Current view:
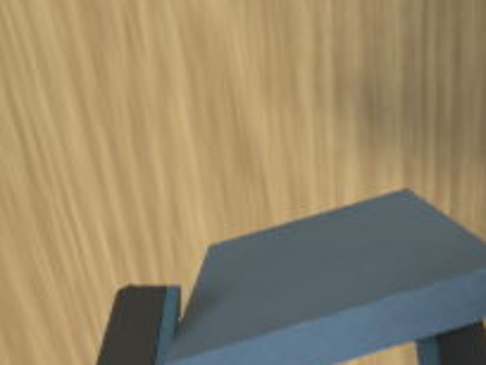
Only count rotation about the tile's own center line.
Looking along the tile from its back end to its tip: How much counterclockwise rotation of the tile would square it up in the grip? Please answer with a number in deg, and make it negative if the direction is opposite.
-17
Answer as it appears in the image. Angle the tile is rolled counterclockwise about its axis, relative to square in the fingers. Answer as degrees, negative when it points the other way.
+17
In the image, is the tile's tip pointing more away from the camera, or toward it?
away
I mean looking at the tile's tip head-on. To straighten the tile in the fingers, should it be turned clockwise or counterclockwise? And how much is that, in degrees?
counterclockwise, 17 degrees
